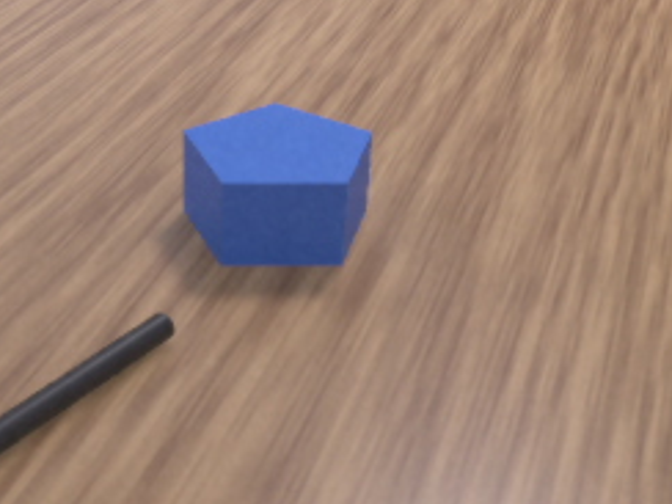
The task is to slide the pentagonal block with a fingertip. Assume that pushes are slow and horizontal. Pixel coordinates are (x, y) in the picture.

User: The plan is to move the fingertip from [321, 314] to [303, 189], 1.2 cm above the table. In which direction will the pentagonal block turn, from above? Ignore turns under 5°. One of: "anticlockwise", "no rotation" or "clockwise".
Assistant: anticlockwise
